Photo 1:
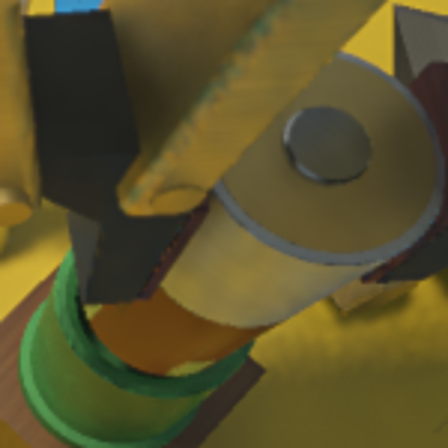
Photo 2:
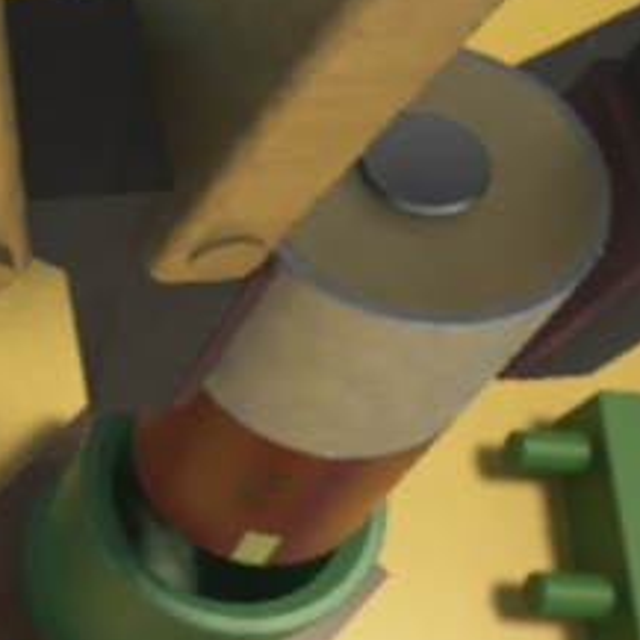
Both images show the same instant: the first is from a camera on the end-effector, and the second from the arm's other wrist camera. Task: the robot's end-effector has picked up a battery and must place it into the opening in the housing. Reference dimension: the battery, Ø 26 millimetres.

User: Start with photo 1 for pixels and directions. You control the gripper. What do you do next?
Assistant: Swing the battery's tail end 3° left and 4° up in the image, pivoting on its lower end. Shift the battery 1 mm right and 2 mm up in the image. Then slide it straight in.
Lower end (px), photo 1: (162, 297)
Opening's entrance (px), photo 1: (156, 300)
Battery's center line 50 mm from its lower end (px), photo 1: (323, 148)
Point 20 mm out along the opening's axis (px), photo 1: (192, 248)
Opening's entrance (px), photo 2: (233, 485)
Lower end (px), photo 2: (253, 451)
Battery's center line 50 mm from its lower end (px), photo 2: (419, 169)
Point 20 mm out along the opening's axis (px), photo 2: (293, 420)
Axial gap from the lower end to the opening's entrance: 6 mm
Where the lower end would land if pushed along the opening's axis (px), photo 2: (238, 469)
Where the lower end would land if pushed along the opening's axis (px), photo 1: (153, 310)
